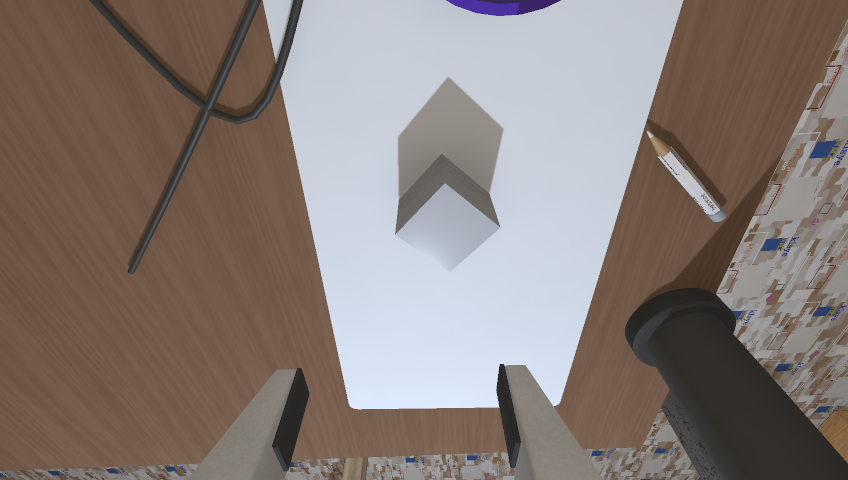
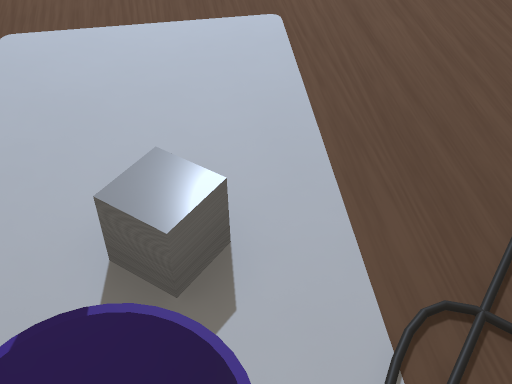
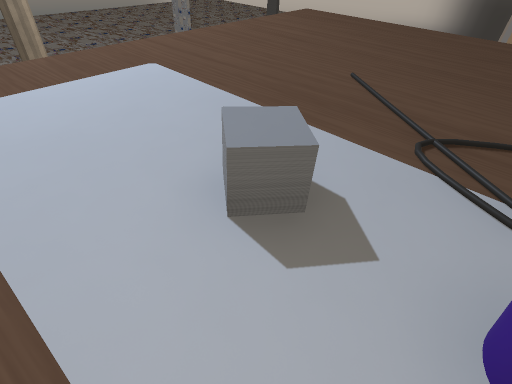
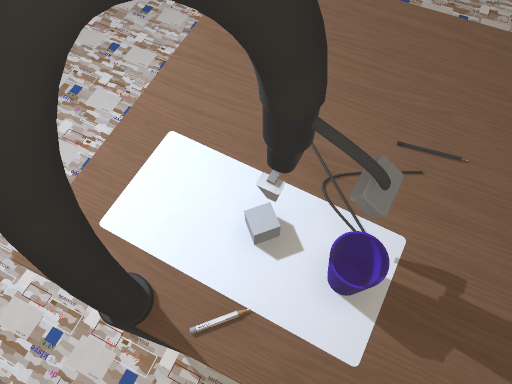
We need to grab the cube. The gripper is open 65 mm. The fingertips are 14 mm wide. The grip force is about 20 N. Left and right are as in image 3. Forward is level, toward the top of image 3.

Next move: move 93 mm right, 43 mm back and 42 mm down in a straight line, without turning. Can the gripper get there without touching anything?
Yes.
